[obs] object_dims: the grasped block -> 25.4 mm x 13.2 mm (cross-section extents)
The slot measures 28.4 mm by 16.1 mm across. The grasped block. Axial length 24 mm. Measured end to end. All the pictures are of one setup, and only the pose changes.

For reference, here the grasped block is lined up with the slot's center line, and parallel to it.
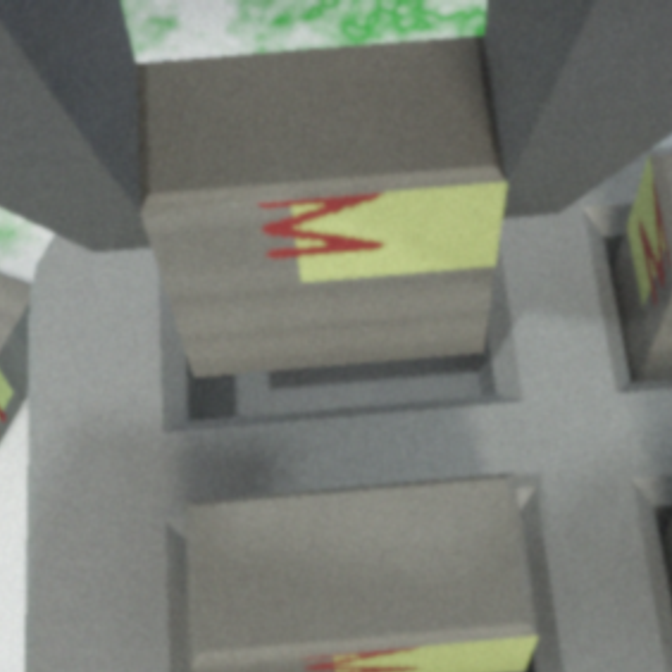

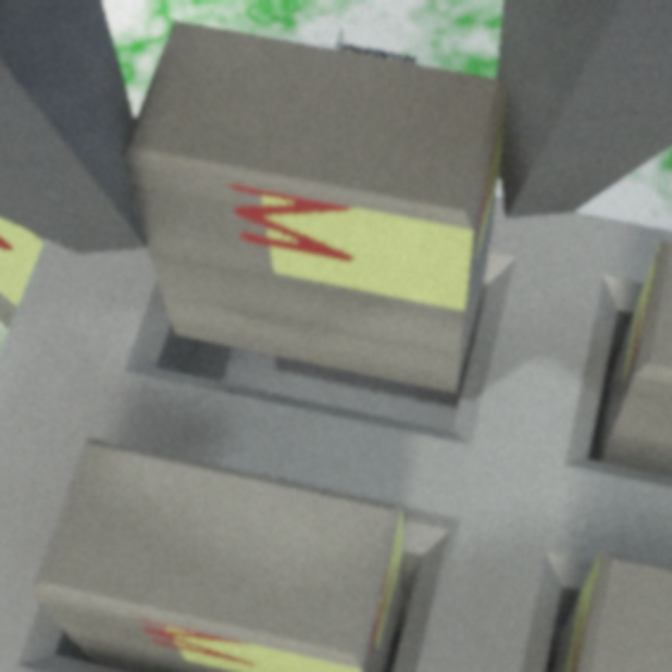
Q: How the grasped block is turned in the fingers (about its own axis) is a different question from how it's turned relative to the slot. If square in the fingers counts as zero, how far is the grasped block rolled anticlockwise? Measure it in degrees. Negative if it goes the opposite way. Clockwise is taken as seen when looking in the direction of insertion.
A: -19
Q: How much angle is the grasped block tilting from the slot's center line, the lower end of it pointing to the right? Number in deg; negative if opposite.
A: 0
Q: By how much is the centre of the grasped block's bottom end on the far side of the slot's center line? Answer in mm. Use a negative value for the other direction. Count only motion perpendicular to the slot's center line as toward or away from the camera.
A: -0.9
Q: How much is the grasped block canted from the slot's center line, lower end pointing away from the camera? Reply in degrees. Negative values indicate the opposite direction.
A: 0
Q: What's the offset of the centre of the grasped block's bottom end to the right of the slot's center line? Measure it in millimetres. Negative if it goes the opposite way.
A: 1.0
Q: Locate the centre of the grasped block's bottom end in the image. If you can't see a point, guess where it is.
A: (333, 305)

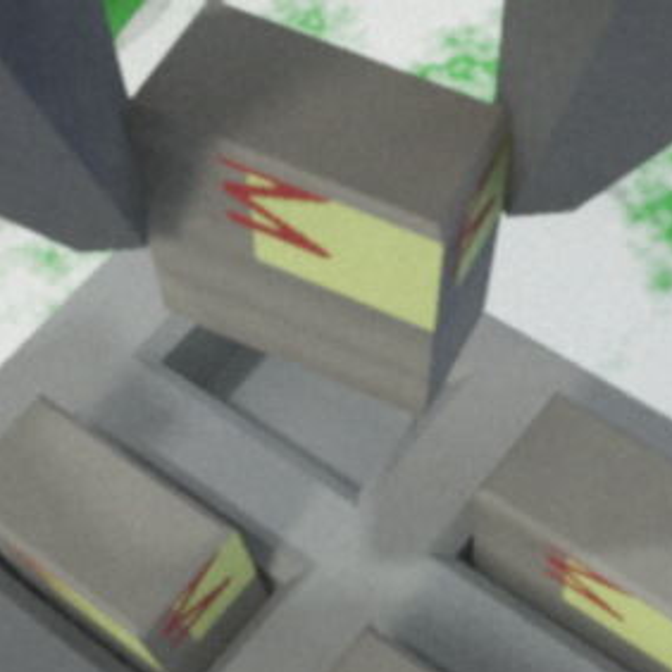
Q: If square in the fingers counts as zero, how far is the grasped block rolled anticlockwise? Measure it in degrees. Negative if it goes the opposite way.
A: -31
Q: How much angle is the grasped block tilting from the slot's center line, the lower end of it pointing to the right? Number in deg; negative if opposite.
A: -6
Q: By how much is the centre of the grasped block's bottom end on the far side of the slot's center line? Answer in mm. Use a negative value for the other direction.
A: -8.6
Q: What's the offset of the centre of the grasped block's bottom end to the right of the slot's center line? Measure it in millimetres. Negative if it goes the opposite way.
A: 3.7
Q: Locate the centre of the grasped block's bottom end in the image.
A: (326, 313)
